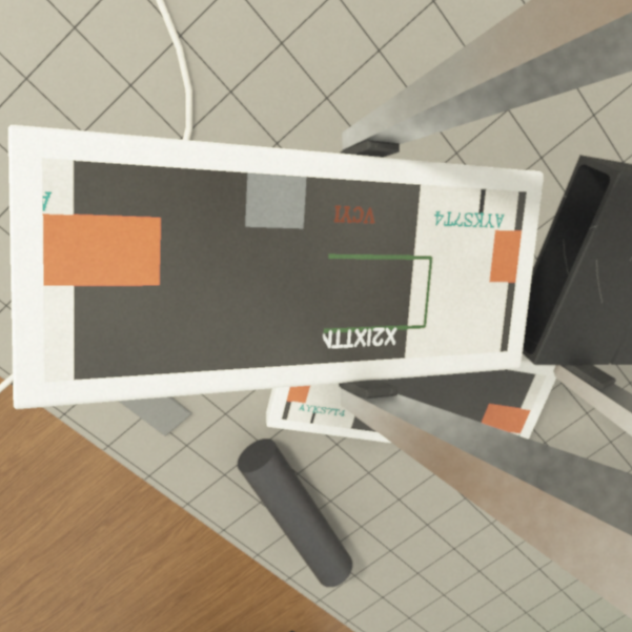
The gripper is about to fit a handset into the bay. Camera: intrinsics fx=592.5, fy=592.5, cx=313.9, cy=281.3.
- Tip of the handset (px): (518, 270)
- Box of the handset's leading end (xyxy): [494, 171, 545, 369]
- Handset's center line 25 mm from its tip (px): (437, 270)
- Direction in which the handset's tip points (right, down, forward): [0.92, -0.01, 0.40]
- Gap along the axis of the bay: 9.3 mm
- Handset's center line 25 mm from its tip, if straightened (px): (437, 264)
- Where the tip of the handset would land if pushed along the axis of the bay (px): (545, 272)
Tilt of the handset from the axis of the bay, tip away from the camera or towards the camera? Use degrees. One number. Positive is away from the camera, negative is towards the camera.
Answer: 1
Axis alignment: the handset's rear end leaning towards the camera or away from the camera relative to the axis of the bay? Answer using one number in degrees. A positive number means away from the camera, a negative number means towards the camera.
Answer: -1
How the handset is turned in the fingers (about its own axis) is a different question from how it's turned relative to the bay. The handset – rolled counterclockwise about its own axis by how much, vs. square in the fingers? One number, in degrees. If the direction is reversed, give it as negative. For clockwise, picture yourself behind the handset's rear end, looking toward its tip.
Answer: -9
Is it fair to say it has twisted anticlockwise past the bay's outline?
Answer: Yes
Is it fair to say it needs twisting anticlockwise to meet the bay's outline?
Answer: No
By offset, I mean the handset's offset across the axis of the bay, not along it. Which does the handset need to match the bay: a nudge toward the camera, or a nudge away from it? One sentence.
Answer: It needs a nudge toward the camera.
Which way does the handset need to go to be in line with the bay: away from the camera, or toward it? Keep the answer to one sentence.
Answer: It needs to go toward the camera.
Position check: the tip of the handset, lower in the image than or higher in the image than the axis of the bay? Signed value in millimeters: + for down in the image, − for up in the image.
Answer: 2.4
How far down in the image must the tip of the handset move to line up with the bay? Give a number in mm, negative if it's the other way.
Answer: -2.4
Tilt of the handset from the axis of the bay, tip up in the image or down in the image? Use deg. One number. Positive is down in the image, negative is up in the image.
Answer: -3
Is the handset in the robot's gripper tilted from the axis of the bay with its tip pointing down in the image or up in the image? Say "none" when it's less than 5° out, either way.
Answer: none
